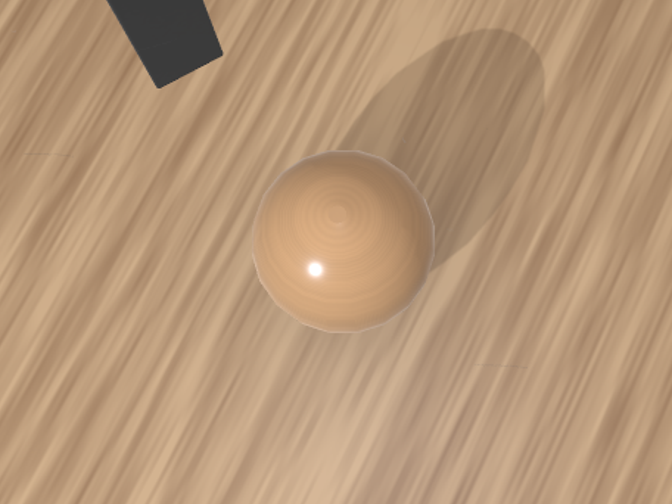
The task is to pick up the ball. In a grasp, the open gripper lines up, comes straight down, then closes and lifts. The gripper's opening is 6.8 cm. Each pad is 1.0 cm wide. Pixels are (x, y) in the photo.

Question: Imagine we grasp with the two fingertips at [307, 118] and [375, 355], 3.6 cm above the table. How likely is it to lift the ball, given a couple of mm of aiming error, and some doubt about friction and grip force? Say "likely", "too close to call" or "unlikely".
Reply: too close to call
